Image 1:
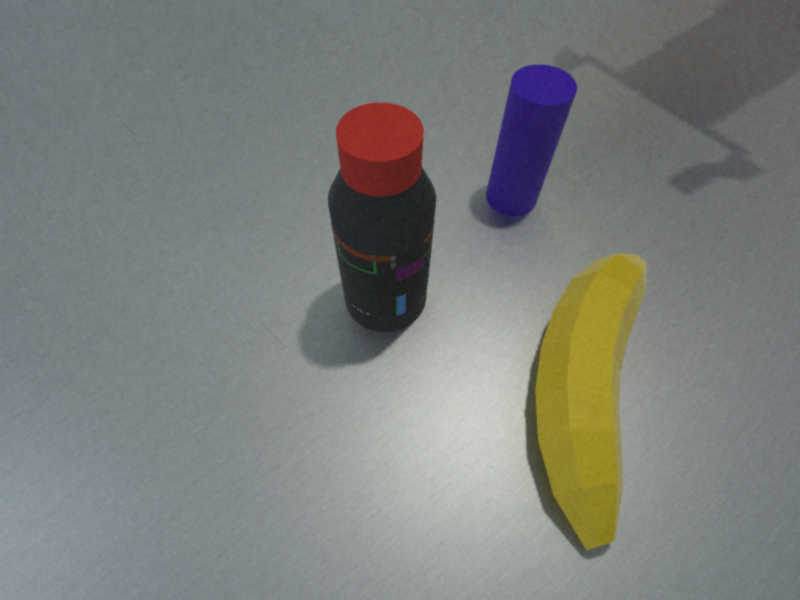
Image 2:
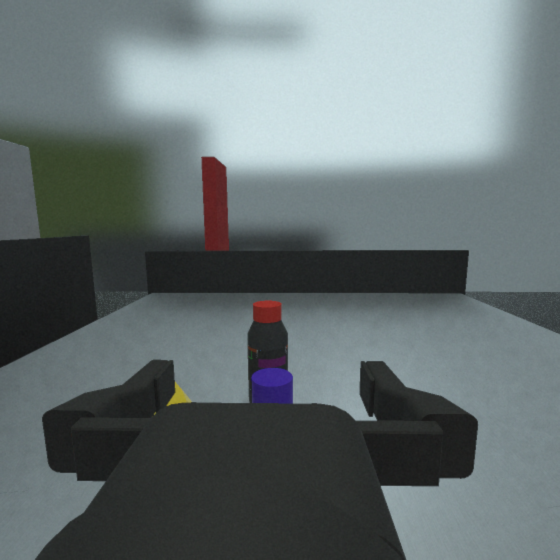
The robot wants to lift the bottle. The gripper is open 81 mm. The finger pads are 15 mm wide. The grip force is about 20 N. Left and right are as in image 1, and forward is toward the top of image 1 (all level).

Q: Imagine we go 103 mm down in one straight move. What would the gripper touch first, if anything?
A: The table
